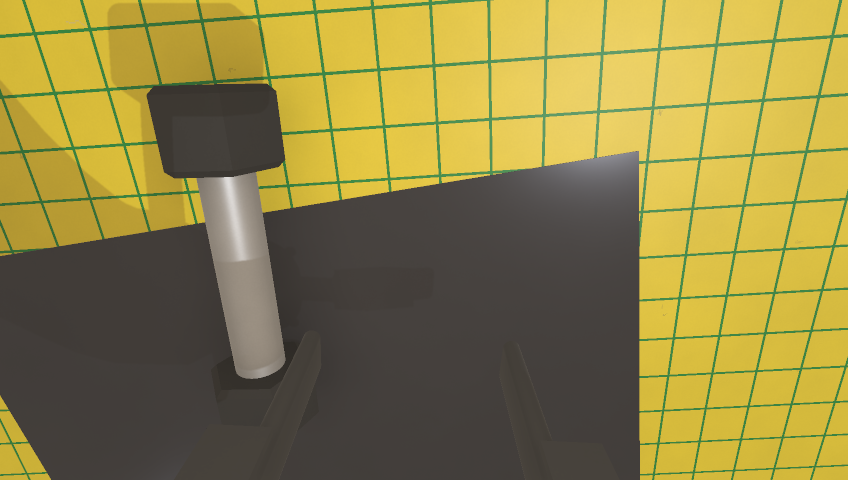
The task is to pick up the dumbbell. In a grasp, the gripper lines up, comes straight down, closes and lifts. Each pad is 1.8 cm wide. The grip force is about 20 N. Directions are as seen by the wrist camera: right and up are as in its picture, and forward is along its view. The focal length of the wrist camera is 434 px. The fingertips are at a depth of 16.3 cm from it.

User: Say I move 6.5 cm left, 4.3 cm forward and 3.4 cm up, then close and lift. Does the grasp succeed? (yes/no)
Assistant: yes

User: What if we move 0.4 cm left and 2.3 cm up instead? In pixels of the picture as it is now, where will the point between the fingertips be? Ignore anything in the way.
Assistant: (401, 293)

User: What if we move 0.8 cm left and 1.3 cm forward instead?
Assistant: (392, 345)

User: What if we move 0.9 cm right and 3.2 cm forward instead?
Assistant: (434, 335)

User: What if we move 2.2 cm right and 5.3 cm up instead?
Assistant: (469, 212)

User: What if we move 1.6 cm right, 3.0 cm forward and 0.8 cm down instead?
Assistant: (449, 353)

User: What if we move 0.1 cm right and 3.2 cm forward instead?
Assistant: (415, 335)

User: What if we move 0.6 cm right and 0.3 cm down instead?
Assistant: (427, 361)

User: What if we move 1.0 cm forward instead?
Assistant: (412, 347)
